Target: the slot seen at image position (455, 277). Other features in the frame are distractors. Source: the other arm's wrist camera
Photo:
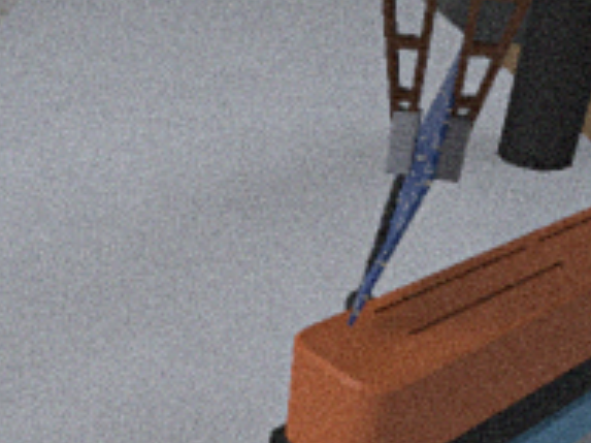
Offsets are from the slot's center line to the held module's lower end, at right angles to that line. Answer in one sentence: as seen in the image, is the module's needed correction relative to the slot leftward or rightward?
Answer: Its needed correction is rightward.

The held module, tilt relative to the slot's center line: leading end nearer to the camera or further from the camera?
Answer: further

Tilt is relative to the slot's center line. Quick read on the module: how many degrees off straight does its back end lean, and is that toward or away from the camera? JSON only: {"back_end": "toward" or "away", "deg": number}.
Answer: {"back_end": "toward", "deg": 12}

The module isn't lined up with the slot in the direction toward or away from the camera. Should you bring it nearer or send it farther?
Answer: Farther

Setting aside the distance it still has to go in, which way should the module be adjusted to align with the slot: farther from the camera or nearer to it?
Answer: Farther

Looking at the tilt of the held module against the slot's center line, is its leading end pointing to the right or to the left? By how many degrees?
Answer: left, 16 degrees

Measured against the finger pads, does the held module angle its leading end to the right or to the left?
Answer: left

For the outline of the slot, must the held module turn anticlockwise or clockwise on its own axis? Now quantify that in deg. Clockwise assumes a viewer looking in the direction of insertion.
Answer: clockwise, 36 degrees

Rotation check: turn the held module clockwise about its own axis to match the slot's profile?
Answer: yes

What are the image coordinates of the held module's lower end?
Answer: (374, 245)

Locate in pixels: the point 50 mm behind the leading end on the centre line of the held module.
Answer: (441, 120)

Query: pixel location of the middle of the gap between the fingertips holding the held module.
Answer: (421, 174)

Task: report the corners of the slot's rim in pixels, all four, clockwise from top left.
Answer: (375, 310), (521, 246), (526, 248), (379, 312)

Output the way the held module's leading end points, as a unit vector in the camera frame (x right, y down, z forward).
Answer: [-0.24, 0.60, 0.76]

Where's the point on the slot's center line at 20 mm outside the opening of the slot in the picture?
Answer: (467, 225)

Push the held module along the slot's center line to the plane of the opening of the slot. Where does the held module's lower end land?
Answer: (369, 283)

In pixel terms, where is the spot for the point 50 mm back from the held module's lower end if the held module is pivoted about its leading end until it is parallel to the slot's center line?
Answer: (396, 94)

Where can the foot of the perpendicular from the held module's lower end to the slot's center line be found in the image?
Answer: (463, 240)
